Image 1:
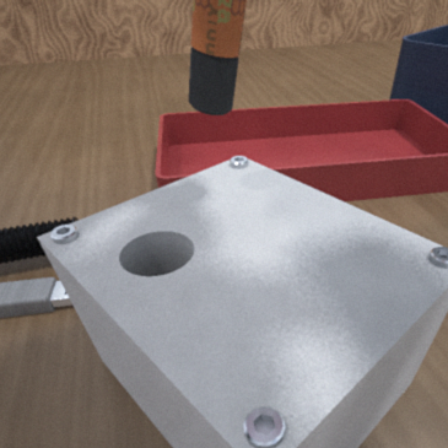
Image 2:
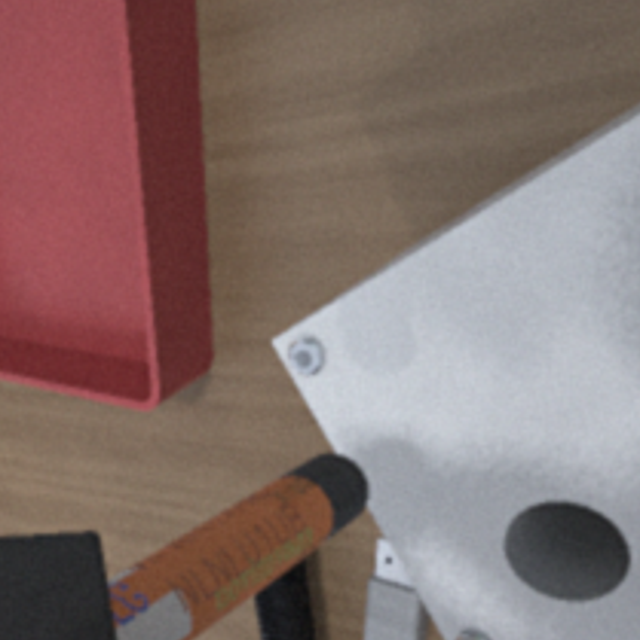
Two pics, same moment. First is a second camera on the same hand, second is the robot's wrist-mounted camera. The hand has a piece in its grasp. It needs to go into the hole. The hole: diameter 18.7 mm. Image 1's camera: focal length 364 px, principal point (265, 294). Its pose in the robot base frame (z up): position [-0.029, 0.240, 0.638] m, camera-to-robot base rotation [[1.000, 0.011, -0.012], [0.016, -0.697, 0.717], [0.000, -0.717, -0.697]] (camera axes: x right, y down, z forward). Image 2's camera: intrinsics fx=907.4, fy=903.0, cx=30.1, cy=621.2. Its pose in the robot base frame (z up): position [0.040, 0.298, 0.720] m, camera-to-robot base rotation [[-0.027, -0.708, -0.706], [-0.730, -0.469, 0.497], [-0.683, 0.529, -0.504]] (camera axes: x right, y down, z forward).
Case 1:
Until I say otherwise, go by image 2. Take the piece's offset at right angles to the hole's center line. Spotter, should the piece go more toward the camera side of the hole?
No
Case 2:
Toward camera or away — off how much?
2.4 mm toward the camera.
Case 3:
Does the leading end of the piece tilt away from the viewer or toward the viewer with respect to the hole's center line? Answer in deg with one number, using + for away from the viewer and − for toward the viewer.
11.5
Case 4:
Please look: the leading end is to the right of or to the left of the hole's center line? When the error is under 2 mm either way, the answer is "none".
Left
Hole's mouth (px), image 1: (157, 252)
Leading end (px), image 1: (210, 107)
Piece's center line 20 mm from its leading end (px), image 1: (218, 15)
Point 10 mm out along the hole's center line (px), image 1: (148, 218)
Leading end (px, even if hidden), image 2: (335, 487)
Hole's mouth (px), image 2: (564, 552)
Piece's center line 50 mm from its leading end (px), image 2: (151, 610)
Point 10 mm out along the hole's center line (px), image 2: (539, 583)
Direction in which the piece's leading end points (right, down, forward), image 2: [0.65, -0.39, 0.65]
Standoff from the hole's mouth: 24.9 mm
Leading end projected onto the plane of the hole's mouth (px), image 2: (411, 420)
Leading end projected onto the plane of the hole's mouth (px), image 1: (218, 193)
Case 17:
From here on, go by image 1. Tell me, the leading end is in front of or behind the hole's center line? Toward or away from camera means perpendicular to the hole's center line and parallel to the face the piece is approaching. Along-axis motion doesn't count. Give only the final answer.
Behind
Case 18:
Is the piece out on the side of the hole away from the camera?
Yes
